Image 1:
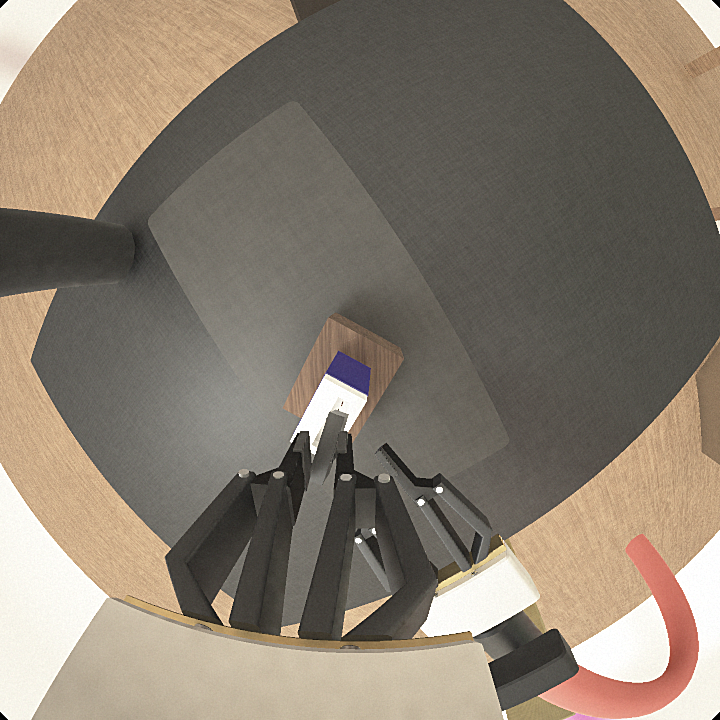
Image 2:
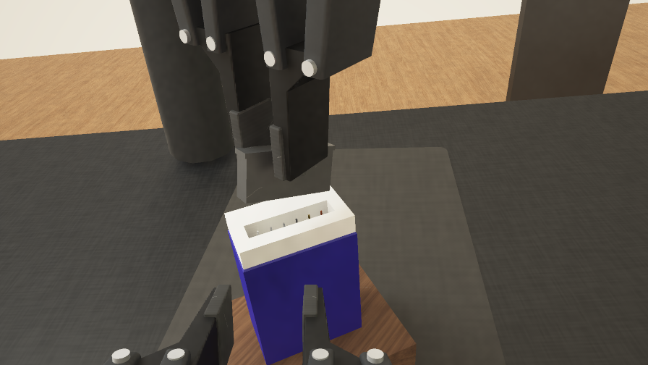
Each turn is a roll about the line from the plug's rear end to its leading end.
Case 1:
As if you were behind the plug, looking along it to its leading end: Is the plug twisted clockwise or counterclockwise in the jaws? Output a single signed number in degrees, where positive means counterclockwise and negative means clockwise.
-18.3
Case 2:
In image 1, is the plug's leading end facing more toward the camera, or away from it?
Away
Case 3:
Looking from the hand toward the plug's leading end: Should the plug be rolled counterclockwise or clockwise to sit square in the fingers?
Counterclockwise
